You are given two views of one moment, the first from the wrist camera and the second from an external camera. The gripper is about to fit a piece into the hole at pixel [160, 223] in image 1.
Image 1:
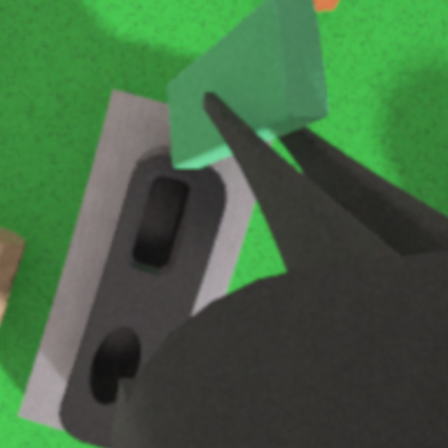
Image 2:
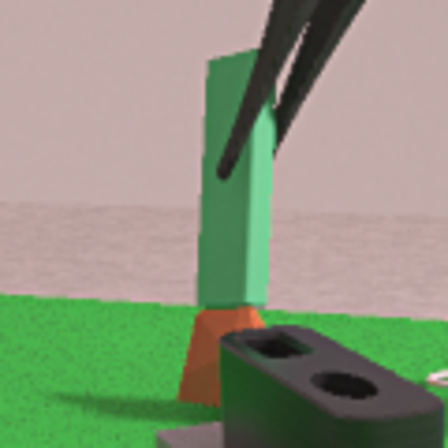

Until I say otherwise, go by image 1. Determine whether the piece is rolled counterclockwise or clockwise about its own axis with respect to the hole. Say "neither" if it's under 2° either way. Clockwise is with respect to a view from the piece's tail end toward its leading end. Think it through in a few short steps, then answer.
Across its leading end, its midline runs from [181, 83] to [187, 166]
Matched to the hole, that would run from [193, 85] to [175, 165]
So it's rolled about 17° counterclockwise
Answer: counterclockwise
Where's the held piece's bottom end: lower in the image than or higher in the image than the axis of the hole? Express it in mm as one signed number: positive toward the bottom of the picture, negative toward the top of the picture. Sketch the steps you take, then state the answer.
Leading end at [184, 124], hole at [160, 223]
Gap along the axis ≈ 4.9 mm
Pushed straight in, it lands at [184, 124]
Its miss has a component of 99.7 px toward the top of the picture
Scale that way ≈ 3.09 px/mm
Offset = 99.7 / 3.09 = 32.3 mm
Answer: -32.3
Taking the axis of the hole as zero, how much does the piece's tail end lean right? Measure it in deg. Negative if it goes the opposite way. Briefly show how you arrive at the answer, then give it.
Leading end at [184, 124]
50 mm back along its center line: [242, 89]
If it were straight, that would be at [193, 132]
The difference has a component of 50.1 px right
At about 3.95 px/mm, that's 50.1 / 3.95 = 12.7 mm
Its tail end leans asin(12.7 / 50) = 15° that way, so its leading end points left
Answer: 15
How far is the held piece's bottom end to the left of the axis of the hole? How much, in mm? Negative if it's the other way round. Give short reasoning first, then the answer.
Leading end at [184, 124], hole at [160, 223]
Gap along the axis ≈ 4.9 mm
Pushed straight in, it lands at [184, 124]
Its miss has a component of 21.0 px right
Scale that way ≈ 3.06 px/mm
Offset = 21.0 / 3.06 = 6.9 mm
Answer: -6.9
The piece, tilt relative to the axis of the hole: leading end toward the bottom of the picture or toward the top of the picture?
down
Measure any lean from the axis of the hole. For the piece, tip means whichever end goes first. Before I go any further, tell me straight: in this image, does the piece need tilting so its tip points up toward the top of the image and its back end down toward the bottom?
Yes
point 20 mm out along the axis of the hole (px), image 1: [161, 234]
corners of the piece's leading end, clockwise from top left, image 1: [167, 84], [195, 83], [201, 166], [173, 167]
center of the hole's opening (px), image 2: [273, 343]
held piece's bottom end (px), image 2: [230, 307]
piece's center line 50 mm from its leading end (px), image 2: [237, 158]
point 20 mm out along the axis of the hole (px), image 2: [271, 281]
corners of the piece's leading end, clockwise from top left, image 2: [195, 307], [245, 304], [267, 307], [216, 310]
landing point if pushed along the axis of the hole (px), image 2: [231, 321]
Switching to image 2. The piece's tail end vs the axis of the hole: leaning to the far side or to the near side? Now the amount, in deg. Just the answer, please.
far side, 19°
